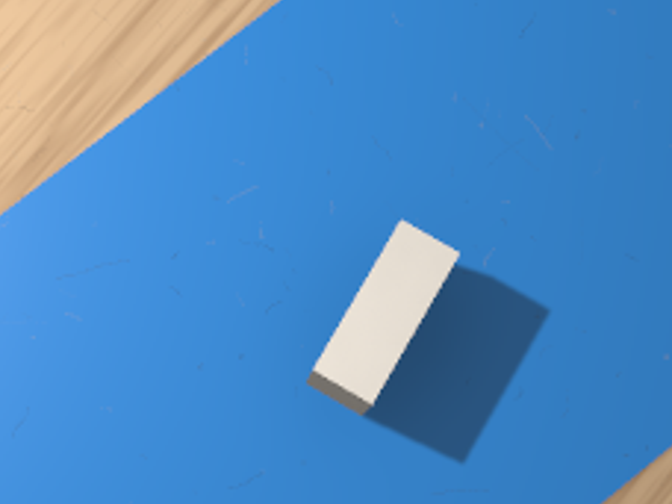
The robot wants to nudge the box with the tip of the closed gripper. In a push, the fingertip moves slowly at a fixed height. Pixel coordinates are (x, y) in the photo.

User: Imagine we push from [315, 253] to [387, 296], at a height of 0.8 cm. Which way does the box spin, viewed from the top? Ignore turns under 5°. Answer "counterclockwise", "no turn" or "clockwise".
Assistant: clockwise
